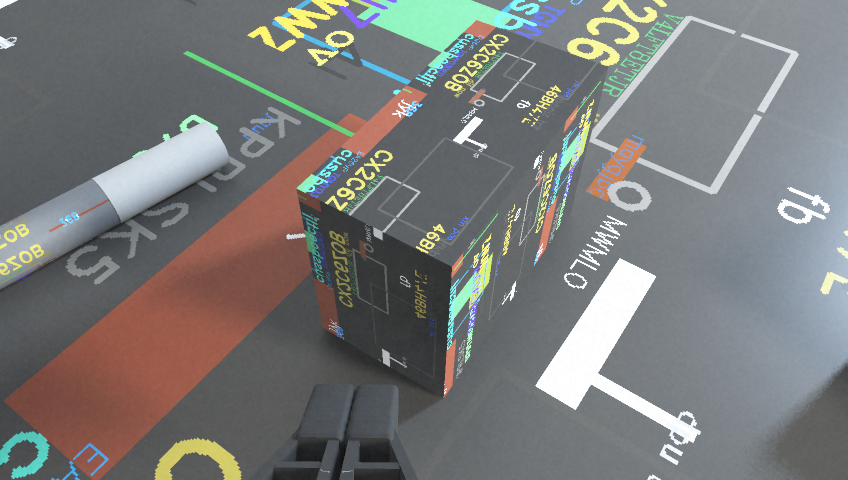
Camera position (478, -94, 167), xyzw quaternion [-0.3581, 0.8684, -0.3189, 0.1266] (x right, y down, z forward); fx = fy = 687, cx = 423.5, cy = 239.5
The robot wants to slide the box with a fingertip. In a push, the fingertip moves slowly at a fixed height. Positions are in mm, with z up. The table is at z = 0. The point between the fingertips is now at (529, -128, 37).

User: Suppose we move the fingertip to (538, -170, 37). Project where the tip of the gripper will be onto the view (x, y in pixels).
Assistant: (464, 282)

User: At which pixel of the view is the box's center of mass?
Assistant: (460, 201)

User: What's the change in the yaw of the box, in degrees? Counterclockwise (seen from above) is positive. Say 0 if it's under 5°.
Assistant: 10
